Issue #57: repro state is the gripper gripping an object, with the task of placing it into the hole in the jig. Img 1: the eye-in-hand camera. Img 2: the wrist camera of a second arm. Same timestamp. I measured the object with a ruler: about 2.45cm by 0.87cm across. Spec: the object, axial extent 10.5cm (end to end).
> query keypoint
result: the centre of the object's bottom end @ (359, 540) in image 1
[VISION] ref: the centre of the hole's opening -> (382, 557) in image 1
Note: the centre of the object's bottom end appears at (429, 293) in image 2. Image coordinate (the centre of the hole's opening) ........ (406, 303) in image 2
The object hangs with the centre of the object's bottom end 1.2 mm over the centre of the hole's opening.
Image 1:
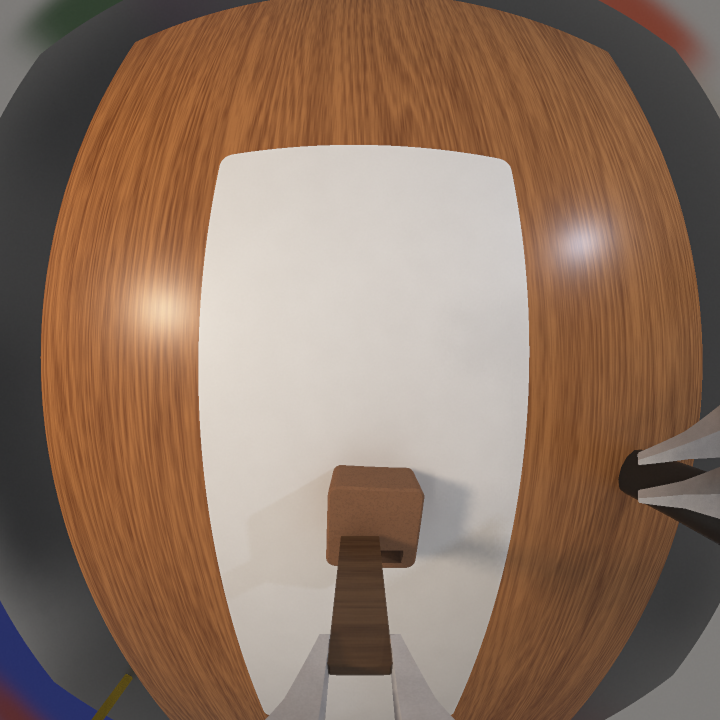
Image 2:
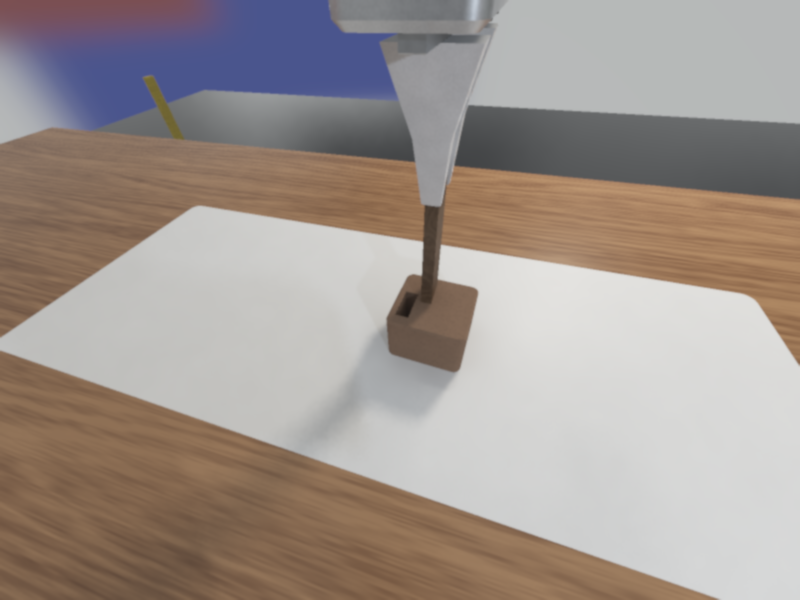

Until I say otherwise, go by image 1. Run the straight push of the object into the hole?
Not yet. Twist the object 3° clockwise, as seen from its tail end. Move the object 14.3 mm right and 15.8 mm farther from the camera. Then guide it straight in.
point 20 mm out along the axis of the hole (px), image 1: (384, 574)
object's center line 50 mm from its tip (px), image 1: (359, 588)
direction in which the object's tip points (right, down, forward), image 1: [0.00, 0.00, 1.00]
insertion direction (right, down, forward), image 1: [0.00, 0.00, 1.00]
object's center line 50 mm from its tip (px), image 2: (432, 243)
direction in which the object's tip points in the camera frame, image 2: [0.02, 0.69, 0.72]
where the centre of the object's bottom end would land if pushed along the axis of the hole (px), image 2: (429, 294)
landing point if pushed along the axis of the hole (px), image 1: (359, 539)
